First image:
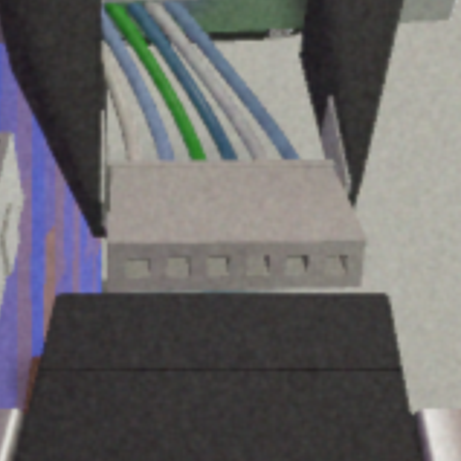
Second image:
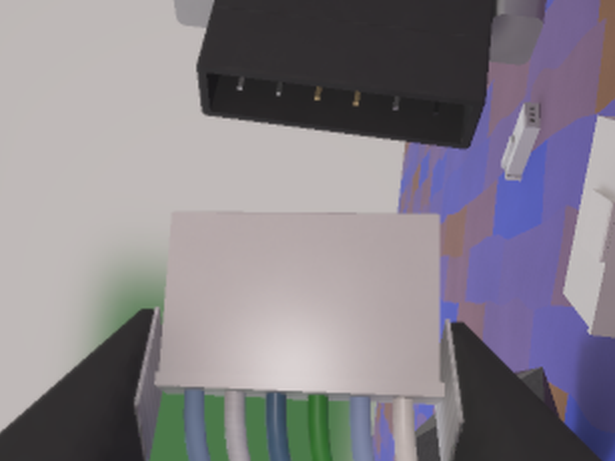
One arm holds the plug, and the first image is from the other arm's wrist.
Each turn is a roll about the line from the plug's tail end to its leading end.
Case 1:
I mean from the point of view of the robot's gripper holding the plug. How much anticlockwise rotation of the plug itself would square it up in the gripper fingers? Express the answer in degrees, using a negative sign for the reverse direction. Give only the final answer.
-4
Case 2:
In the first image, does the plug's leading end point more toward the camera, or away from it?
toward
